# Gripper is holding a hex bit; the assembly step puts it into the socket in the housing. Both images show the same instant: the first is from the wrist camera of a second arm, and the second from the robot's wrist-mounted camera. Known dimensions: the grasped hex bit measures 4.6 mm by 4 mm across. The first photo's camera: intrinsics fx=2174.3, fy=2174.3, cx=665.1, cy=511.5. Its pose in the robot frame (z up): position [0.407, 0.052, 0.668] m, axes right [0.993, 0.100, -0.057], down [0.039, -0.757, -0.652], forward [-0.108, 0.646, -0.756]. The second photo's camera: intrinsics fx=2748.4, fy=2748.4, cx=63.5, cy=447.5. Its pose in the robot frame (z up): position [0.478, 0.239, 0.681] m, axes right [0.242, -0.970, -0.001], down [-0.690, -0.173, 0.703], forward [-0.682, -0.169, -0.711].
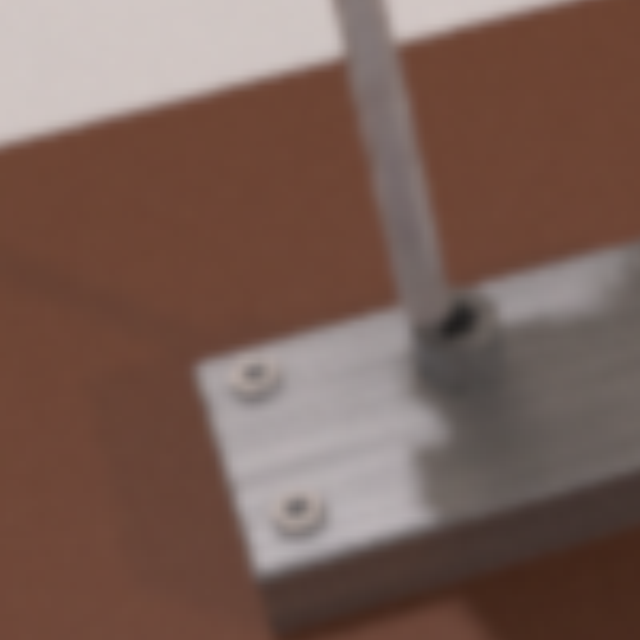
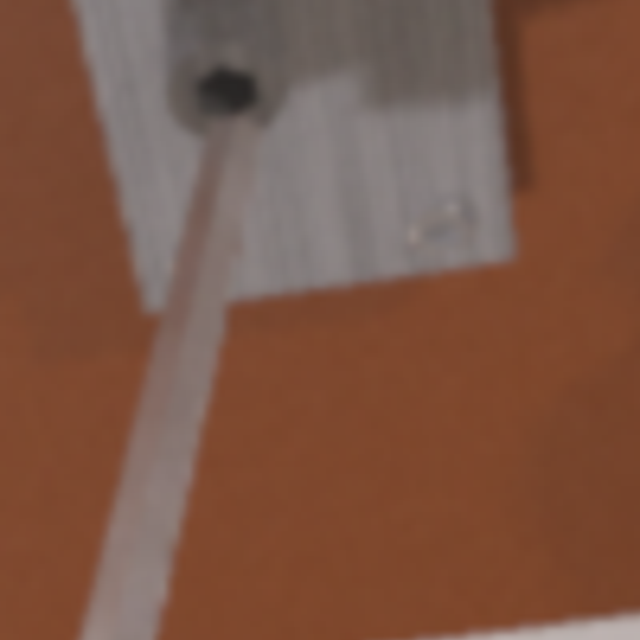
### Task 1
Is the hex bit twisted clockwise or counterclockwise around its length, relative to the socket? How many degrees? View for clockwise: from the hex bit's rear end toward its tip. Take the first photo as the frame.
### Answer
Unclear from this view: probably between 30.0 degrees clockwise and 0.0 degrees. A closer look or another angle would help.

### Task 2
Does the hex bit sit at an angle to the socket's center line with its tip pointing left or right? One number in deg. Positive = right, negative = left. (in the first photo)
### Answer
1.3

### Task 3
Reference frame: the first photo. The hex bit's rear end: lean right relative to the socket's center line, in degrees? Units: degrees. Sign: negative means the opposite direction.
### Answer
-1.3

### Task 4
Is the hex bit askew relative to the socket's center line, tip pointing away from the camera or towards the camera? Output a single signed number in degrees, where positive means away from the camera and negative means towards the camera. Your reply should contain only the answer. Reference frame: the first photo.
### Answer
-11.1

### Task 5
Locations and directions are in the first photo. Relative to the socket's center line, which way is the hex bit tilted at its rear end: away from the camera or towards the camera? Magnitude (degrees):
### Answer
Away, 11.1 degrees

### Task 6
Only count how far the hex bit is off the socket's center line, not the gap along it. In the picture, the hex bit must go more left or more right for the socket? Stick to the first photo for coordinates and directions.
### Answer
More right

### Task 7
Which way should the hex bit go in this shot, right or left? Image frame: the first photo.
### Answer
It should go right.

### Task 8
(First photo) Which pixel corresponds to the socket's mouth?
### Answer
(454, 320)

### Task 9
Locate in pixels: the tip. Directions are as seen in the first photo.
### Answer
(428, 315)

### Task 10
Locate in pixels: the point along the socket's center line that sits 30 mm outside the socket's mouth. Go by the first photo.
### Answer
(409, 69)

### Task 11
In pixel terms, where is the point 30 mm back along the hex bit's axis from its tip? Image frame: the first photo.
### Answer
(365, 28)

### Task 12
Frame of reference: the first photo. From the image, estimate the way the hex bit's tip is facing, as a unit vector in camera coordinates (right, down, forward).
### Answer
[0.12, 0.78, 0.62]

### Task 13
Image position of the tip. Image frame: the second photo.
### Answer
(236, 135)

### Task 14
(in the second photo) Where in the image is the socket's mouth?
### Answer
(225, 93)

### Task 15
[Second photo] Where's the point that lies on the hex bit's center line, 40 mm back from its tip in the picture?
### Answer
(140, 544)

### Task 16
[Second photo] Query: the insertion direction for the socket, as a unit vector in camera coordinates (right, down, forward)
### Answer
[0.00, -0.70, 0.71]

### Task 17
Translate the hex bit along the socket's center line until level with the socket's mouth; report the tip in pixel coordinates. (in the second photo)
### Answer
(235, 119)

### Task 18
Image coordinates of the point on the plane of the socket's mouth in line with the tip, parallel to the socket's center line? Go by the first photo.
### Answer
(430, 329)

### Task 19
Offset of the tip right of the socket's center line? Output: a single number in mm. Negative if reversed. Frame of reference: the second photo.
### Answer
0.5

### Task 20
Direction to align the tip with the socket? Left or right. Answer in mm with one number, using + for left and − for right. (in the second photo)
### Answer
0.5
